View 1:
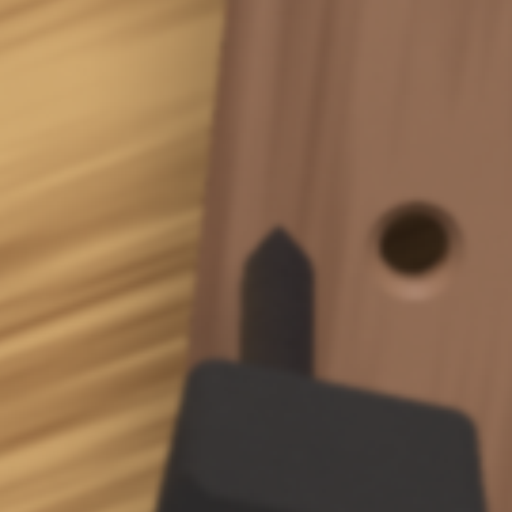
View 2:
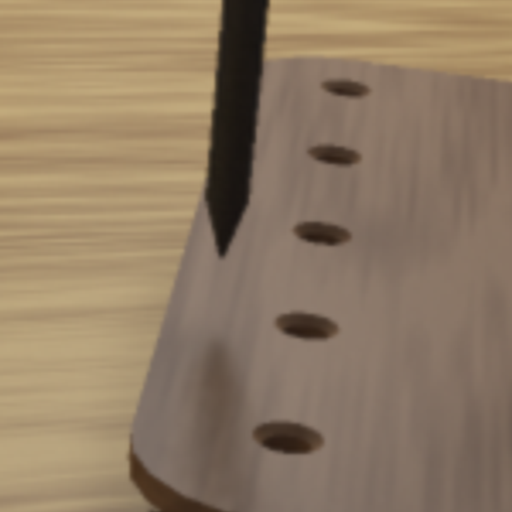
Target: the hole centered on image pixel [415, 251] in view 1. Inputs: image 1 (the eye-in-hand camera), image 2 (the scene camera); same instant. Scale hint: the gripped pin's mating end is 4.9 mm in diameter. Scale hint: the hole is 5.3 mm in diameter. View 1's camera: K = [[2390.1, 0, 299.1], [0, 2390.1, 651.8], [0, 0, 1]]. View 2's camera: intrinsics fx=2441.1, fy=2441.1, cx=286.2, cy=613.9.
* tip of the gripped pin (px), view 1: [278, 229]
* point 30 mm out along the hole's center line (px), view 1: [449, 370]
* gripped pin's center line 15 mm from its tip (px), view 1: [277, 323]
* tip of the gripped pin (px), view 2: [221, 256]
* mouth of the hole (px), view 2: [306, 326]
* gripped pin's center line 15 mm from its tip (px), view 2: [232, 137]
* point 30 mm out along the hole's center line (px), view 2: [340, 67]
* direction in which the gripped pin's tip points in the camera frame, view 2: [-0.10, 0.76, 0.64]
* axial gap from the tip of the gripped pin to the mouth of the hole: 6.2 mm
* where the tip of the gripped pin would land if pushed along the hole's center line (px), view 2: [216, 307]
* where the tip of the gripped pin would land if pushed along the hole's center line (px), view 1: [277, 209]

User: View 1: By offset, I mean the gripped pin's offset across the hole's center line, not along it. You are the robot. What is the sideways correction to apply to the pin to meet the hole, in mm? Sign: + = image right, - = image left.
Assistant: +10.2 mm

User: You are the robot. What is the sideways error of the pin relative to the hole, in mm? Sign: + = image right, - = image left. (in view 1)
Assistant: -10.2 mm

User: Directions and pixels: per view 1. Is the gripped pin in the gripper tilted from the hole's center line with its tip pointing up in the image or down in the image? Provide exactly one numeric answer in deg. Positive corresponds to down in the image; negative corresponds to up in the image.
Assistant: -10

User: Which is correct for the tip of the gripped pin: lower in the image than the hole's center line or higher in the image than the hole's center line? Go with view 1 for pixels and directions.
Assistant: higher

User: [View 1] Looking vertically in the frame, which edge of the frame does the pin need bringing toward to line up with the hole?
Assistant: The bottom edge

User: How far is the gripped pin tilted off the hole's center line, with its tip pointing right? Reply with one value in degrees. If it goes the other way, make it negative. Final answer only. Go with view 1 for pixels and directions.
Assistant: +1
